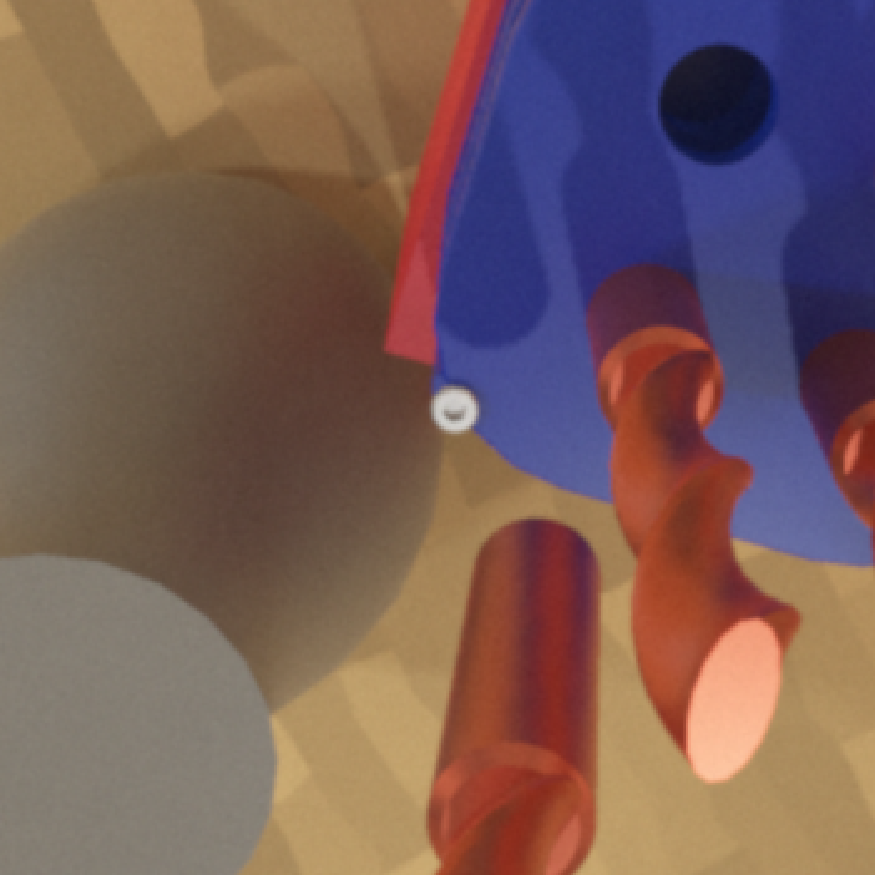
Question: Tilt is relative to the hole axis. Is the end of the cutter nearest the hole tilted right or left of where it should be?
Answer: right
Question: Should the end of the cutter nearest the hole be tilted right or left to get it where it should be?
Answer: left
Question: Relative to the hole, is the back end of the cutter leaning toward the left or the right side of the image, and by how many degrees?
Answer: Toward the left side, 2 degrees
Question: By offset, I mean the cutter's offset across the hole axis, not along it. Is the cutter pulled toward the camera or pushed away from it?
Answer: pushed
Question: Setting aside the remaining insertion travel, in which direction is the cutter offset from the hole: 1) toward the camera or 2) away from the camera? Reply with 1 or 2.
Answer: 2
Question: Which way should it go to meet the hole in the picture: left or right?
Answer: Right
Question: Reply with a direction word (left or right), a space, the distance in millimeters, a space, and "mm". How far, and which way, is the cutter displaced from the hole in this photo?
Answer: left 25.7 mm
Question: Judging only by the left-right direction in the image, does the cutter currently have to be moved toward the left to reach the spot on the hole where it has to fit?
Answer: No
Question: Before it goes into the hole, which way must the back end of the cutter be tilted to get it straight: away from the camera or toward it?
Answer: The back end must be tilted 4° away from the camera.
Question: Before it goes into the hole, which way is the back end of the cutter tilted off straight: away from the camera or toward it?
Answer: The back end is tilted 4° toward the camera.
